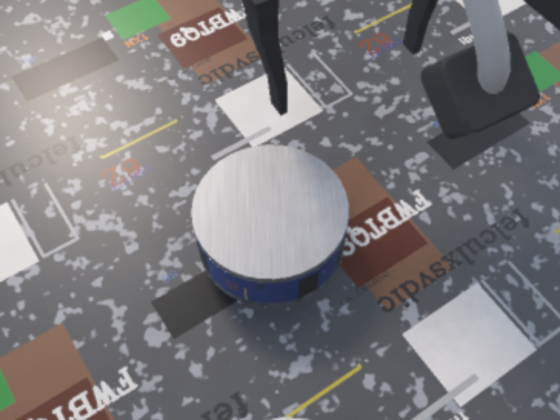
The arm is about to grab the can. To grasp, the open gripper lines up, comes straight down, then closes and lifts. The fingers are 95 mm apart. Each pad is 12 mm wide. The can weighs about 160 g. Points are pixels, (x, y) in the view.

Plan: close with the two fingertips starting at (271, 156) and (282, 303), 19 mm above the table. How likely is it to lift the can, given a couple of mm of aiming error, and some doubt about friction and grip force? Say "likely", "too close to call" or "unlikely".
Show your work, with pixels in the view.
Way in: clear.
The fingers overlap it by 16 mm from their tips.
Width at the pads: 84 mm
Once gripped, the pads press on it head-on.
Weight: about 160 g
Center of mass: (271, 224), 3 mm horizontally from the middle of where it's gripped
The pads can hold that.
Answer: likely
